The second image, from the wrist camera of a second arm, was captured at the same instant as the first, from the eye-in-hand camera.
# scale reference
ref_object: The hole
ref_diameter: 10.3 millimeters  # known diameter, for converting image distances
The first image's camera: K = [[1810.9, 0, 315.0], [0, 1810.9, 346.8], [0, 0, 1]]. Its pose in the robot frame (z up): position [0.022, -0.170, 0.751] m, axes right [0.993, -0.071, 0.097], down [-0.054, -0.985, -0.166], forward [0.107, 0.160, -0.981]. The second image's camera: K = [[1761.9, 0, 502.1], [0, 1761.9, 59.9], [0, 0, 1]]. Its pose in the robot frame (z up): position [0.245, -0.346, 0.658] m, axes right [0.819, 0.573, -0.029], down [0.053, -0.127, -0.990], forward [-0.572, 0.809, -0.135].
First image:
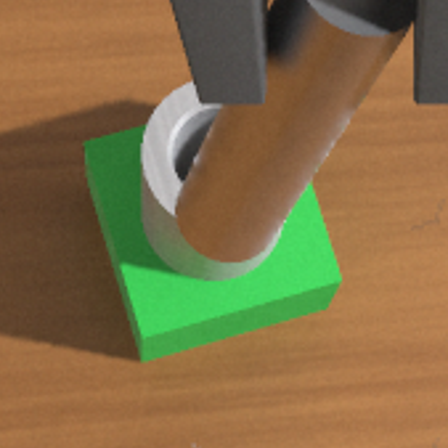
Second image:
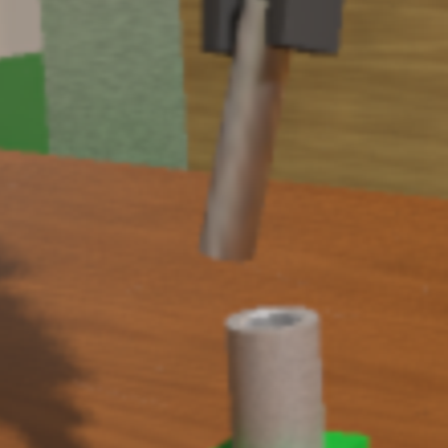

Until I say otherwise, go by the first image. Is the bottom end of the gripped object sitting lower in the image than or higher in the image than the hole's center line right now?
Lower
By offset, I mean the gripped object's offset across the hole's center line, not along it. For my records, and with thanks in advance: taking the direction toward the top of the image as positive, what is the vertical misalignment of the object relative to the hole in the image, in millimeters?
-9.8 mm
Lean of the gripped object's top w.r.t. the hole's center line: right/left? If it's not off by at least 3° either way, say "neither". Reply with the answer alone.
Right
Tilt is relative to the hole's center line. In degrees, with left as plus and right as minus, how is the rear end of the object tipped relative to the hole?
-9°
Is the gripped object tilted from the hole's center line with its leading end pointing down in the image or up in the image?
Down
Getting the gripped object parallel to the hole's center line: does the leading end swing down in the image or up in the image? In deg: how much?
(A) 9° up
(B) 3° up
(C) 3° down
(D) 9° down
A
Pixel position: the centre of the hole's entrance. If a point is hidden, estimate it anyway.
[222, 153]
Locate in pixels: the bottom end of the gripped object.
[226, 214]
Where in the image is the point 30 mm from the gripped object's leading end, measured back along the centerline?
[307, 71]
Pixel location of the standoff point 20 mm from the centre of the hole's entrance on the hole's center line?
[232, 94]
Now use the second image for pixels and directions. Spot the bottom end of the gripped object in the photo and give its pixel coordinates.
[226, 253]
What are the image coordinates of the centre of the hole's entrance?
[272, 319]
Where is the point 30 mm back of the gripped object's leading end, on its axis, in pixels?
[256, 85]
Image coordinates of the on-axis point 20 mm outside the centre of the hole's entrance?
[266, 209]
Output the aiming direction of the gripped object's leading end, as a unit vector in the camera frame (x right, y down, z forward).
[-0.19, 0.97, 0.12]
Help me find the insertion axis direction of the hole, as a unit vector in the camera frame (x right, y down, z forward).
[0.03, 0.99, 0.13]
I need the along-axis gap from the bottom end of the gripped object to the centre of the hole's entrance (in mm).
14.1 mm
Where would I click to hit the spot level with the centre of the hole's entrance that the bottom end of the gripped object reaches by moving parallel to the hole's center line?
[230, 332]
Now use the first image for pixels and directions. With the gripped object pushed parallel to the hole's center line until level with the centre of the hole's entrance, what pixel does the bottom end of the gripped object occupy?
[219, 247]
